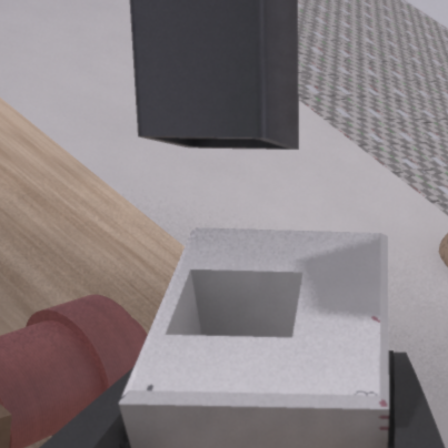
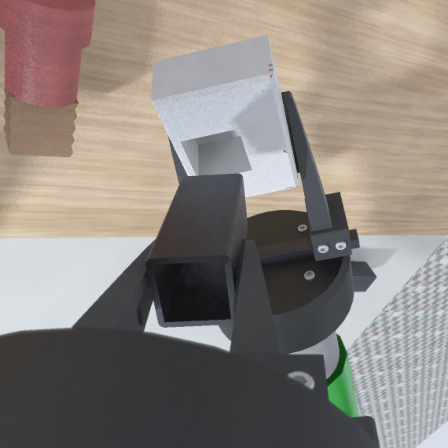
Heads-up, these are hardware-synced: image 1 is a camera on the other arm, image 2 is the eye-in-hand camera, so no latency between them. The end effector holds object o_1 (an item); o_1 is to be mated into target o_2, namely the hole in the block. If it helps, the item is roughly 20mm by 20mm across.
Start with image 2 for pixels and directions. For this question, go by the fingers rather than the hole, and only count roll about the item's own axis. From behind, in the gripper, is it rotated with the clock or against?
against
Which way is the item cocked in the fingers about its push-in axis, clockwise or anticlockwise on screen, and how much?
anticlockwise, 4°
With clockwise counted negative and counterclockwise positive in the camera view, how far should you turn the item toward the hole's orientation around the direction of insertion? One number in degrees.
+9°
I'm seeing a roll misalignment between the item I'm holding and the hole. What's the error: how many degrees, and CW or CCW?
9° CW
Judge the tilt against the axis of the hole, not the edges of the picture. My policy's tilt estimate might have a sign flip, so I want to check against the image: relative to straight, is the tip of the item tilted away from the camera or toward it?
The tip is tilted away from the camera.
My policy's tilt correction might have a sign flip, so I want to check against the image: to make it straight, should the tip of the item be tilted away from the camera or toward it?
The tip should be tilted toward the camera.
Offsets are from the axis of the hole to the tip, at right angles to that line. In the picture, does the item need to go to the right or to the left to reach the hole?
It needs to go to the right.
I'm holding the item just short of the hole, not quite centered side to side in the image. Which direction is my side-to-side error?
Leftward.
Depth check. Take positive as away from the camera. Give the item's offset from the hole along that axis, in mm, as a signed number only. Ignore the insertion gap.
-5
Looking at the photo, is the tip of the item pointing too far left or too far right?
It's pointing too far right.
